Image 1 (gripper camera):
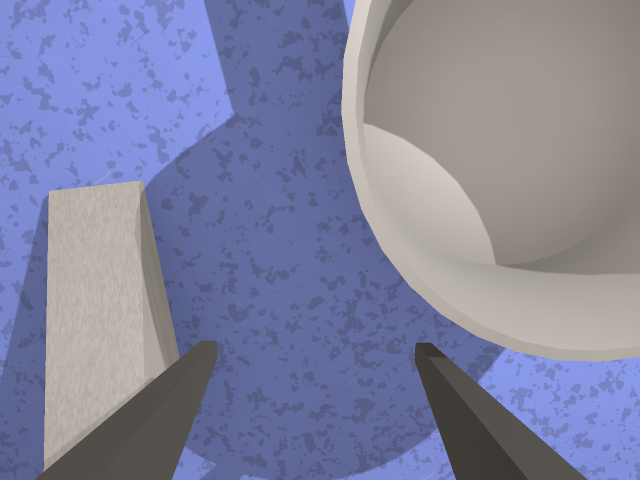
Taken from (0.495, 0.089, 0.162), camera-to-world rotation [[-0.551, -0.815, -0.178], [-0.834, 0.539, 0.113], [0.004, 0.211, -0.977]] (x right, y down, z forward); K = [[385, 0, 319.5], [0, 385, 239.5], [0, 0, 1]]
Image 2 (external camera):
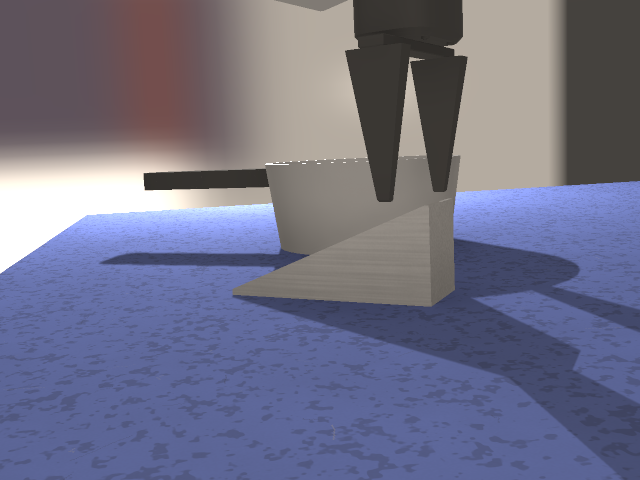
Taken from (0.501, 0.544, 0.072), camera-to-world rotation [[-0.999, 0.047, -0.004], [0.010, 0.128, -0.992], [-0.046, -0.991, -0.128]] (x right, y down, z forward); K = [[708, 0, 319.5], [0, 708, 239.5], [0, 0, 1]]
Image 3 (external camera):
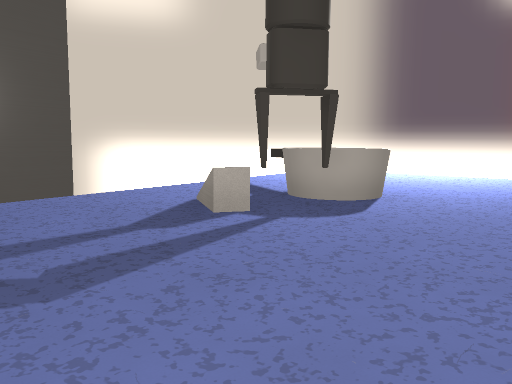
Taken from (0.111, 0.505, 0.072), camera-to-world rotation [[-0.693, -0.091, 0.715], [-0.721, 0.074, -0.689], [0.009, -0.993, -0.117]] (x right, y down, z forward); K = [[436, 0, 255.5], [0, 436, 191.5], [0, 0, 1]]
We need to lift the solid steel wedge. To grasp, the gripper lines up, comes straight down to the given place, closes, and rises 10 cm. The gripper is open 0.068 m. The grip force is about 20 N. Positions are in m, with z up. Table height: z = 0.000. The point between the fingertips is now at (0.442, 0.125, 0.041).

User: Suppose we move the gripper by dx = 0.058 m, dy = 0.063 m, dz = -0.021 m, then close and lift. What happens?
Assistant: It slips out as the fingers close.

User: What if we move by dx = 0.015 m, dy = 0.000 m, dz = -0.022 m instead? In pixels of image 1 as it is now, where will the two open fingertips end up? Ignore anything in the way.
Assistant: (209, 292) and (381, 293)

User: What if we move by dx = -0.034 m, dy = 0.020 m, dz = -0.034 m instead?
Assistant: (246, 393) and (396, 394)

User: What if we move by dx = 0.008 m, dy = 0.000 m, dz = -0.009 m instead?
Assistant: (209, 319) and (397, 321)

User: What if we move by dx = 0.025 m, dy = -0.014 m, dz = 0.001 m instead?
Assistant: (206, 268) and (414, 271)
